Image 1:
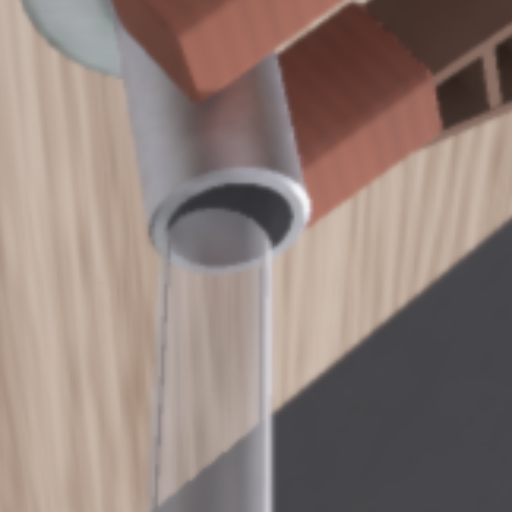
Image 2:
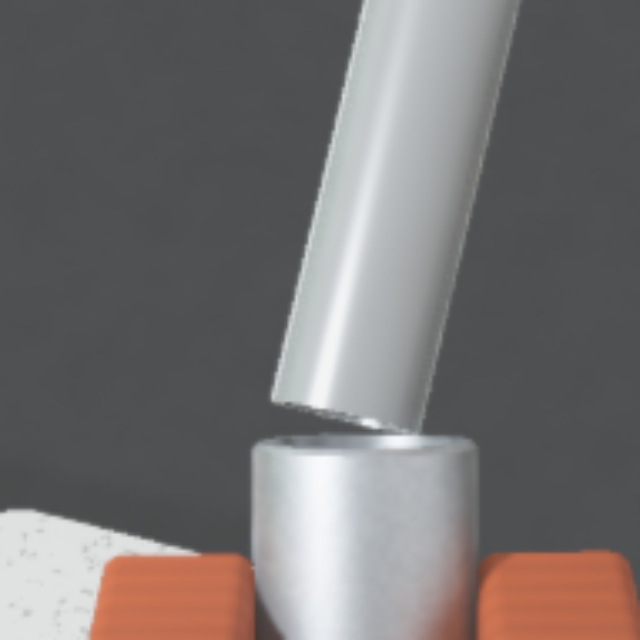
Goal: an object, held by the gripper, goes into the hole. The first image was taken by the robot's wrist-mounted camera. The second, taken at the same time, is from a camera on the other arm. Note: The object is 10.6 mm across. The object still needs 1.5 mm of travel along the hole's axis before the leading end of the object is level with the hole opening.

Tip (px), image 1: [215, 252]
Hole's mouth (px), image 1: [229, 226]
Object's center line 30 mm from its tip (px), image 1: [209, 487]
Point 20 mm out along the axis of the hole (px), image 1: [263, 402]
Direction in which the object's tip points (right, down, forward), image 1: [0.03, -0.81, 0.59]
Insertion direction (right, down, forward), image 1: [-0.14, -0.90, 0.41]
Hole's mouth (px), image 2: [364, 441]
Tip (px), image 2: [345, 417]
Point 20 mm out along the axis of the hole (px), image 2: [363, 146]
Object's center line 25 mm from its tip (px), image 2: [426, 69]
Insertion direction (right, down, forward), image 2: [0.01, 1.00, 0.09]
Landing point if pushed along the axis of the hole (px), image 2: [345, 439]
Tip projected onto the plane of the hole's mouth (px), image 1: [213, 240]
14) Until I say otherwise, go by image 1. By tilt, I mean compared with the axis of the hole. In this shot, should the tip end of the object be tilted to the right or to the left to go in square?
It should be tilted to the left.
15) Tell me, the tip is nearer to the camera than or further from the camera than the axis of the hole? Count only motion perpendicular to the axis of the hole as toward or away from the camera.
Further
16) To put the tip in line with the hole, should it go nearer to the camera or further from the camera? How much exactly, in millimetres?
Nearer, 2 mm
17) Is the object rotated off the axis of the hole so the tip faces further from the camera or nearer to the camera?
Further
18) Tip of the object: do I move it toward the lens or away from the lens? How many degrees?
Toward the lens, 13°
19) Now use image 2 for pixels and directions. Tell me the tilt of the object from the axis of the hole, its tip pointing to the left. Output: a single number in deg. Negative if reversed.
+14
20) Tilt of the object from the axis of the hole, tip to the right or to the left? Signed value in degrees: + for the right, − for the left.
-14
